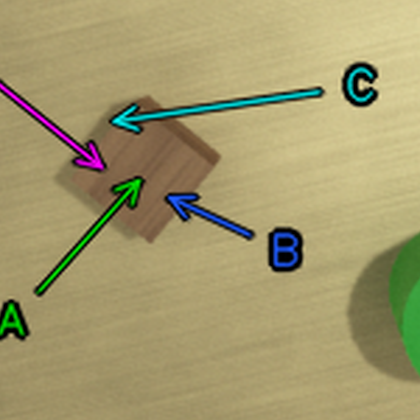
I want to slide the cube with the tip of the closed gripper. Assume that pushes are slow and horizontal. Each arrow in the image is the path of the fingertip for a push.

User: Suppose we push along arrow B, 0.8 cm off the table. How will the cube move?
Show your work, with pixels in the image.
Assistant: The push goes from (250, 234) to (170, 197).
In the image, it goes mostly left.
The center of mass is at (149, 167). Projected to the push's height, it's at (152, 164).
The push's line passes below the center of mass.
Pushing left, below the center of mass, turns it clockwise.
Answer: It slides, and turns clockwise by about 20° (seen from above).
